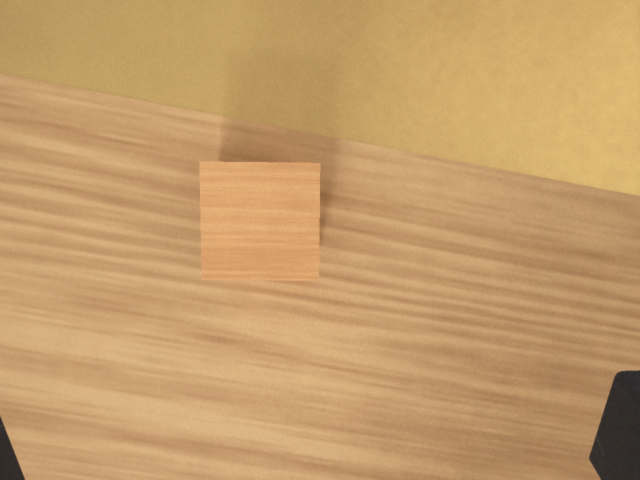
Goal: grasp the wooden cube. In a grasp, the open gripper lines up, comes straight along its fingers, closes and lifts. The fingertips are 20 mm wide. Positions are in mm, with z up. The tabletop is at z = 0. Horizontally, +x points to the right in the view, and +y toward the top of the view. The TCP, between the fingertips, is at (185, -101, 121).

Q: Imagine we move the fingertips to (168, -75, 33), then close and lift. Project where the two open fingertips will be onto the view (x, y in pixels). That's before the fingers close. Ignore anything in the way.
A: (93, 238) and (414, 229)

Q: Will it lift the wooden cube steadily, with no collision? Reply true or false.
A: true
